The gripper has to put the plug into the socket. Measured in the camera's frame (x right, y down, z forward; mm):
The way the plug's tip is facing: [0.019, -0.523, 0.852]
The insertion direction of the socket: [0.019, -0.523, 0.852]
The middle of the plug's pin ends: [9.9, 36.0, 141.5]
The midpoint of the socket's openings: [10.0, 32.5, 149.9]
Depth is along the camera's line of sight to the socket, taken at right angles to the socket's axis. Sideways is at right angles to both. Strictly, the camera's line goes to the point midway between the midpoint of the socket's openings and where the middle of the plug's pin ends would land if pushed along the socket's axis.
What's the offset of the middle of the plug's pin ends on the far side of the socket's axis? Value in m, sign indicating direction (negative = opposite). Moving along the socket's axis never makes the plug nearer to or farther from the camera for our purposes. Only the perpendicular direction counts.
-0.0014
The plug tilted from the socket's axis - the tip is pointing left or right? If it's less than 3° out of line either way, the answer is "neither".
neither
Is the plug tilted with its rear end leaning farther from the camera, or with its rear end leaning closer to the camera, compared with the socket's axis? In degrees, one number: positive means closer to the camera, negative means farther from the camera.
0
